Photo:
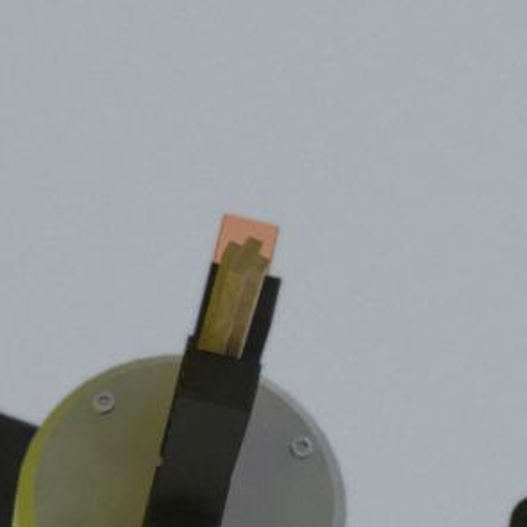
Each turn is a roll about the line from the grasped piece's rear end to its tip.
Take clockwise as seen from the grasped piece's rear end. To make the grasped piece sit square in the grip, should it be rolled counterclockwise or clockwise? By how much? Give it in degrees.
15 degrees clockwise
